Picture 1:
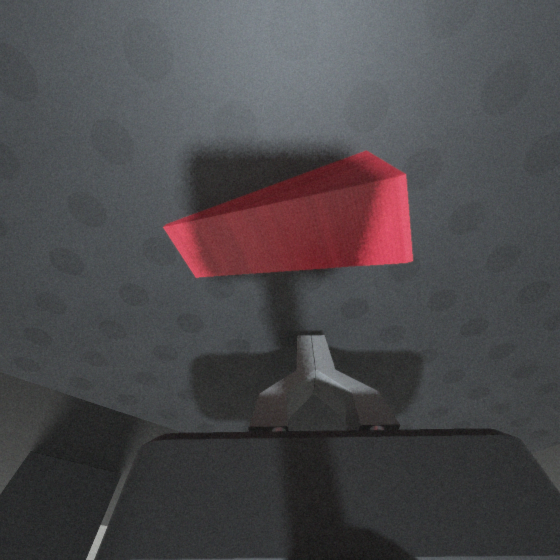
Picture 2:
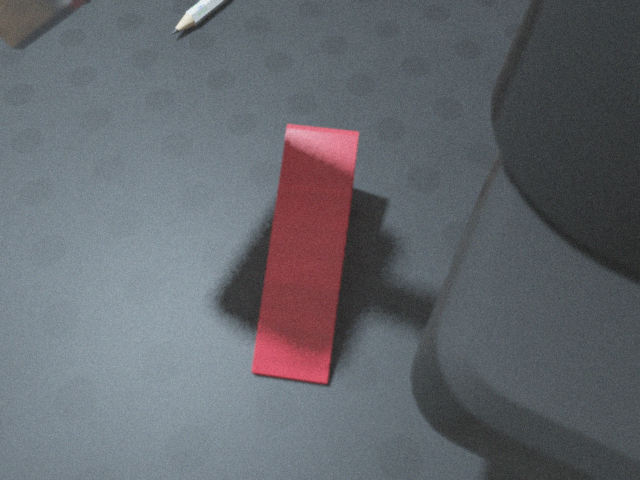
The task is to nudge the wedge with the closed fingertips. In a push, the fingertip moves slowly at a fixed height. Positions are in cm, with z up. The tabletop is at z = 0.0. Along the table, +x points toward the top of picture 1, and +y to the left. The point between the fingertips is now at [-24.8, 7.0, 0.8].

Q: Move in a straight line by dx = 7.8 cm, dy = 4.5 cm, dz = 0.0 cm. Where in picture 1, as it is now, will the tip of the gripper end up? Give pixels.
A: [208, 211]

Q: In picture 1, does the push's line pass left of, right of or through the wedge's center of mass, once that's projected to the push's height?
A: Left of it

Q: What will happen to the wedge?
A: It slides, and turns clockwise by about 45° (seen from above).

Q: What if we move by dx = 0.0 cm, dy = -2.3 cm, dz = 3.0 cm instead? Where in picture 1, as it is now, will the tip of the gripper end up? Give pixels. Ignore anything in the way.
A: [365, 398]
